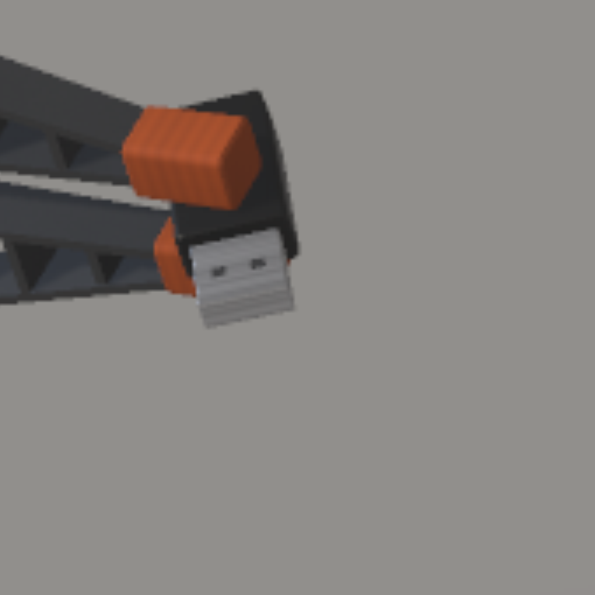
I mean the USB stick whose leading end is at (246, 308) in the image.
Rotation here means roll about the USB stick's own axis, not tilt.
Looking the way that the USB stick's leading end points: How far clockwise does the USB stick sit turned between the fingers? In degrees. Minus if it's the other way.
+1
